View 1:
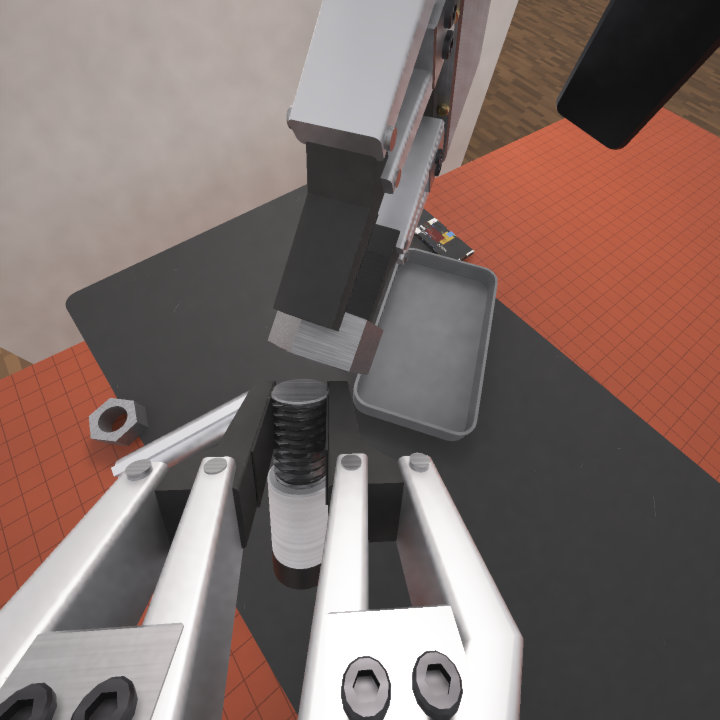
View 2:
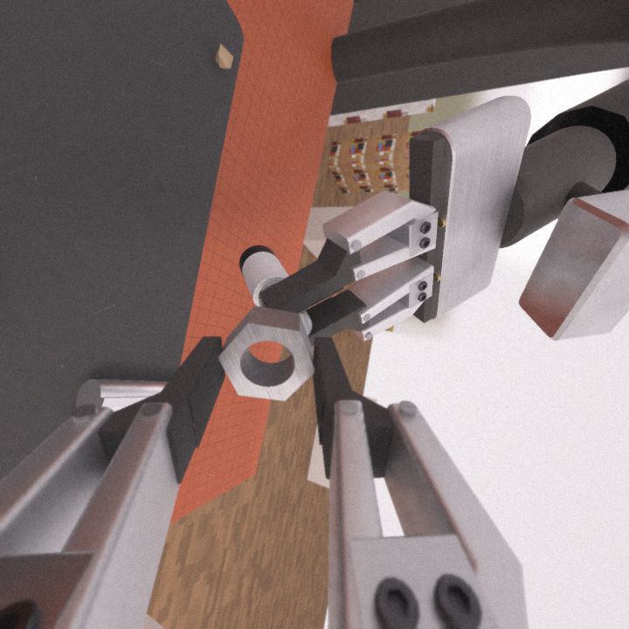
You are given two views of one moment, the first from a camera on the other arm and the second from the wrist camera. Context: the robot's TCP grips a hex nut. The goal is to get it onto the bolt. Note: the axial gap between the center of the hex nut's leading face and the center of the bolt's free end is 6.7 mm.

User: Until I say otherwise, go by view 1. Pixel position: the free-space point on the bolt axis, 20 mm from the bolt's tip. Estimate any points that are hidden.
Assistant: (299,328)
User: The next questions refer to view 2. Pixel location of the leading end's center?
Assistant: (271,342)
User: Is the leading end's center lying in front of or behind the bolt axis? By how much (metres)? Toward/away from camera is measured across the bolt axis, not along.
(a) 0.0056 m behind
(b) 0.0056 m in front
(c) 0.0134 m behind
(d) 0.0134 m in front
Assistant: b
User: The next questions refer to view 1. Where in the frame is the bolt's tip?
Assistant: (300,389)
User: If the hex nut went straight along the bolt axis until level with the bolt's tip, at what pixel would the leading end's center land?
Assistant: (319,376)
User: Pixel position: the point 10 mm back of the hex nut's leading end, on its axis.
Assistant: (328,331)
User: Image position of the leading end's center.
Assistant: (319,358)
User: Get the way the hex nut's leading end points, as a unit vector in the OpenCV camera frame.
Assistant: [-0.33, 0.94, 0.04]
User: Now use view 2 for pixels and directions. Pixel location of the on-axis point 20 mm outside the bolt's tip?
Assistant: (309,359)
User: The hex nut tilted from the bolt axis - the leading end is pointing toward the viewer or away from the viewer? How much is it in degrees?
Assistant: 19 deg away
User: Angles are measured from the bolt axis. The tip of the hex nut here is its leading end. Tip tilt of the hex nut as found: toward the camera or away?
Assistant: As found, the tip is tilted 19° away from the camera.
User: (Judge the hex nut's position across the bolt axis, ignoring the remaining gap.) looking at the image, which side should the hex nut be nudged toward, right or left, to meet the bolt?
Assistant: right
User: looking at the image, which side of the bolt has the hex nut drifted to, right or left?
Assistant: left
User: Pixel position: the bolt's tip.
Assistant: (293,330)
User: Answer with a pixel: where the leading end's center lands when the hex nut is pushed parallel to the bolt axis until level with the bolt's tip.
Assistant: (267,333)
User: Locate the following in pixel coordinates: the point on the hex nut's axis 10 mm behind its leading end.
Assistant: (269,354)
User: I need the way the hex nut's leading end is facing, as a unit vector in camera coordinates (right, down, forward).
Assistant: [-0.06, -0.40, 0.92]
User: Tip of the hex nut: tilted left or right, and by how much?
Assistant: Right by 13°
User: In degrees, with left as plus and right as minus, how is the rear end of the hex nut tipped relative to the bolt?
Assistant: +13°
